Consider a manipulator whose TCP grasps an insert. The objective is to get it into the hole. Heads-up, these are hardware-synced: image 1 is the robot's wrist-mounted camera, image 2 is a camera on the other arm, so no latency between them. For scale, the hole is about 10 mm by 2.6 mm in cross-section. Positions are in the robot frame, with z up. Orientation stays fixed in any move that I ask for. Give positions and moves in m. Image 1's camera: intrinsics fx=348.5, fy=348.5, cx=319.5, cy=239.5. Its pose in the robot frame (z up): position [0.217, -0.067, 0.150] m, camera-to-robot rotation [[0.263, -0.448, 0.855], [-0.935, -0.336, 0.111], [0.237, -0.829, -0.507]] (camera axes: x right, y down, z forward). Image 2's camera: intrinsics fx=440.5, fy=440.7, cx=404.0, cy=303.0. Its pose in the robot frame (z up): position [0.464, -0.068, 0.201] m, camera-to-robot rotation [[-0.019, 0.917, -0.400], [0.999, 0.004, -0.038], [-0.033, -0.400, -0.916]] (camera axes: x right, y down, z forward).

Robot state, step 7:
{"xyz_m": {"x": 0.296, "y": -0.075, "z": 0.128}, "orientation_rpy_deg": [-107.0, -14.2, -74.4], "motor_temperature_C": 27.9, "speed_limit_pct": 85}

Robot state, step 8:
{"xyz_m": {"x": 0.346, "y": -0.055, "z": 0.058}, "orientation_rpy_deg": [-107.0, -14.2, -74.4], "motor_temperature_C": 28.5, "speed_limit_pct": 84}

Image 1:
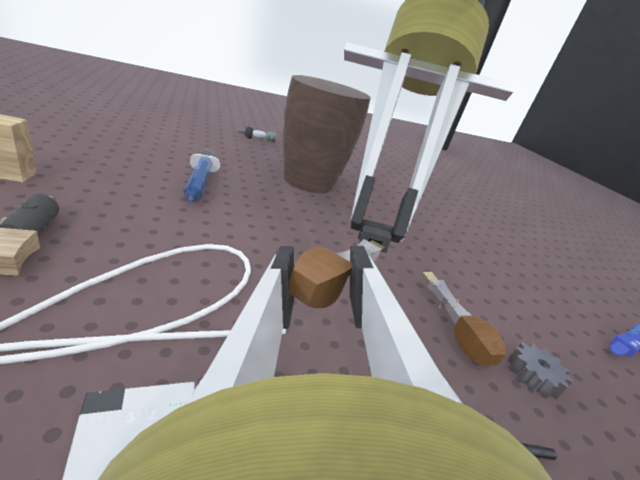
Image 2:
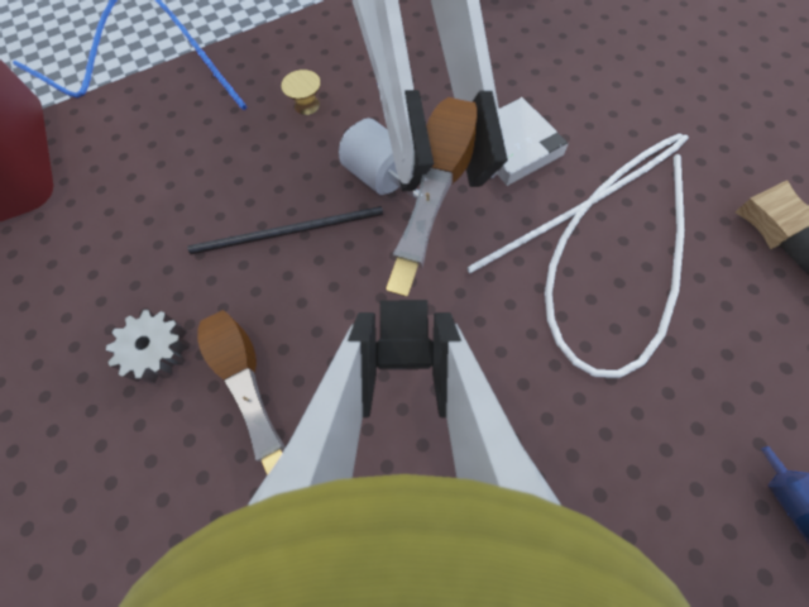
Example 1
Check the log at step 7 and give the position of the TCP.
{"x": 0.296, "y": -0.075, "z": 0.128}
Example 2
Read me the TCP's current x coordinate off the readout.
0.346 m
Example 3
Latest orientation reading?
[-107.0, -14.2, -74.4]
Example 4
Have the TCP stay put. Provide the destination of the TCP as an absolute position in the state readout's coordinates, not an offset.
{"x": 0.346, "y": -0.055, "z": 0.058}
